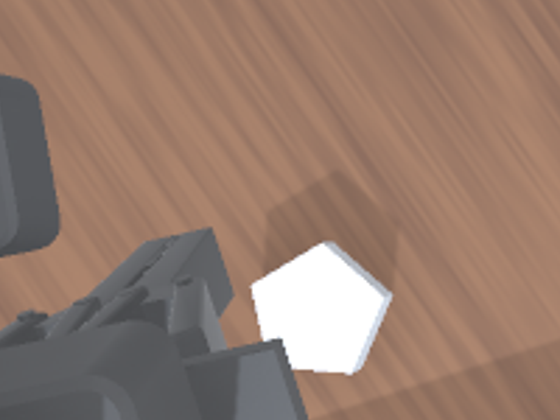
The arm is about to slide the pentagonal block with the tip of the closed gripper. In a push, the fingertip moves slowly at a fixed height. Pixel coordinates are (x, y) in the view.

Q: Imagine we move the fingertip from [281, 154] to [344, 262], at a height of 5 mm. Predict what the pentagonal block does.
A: It slides, and turns clockwise by about 30° (seen from above).
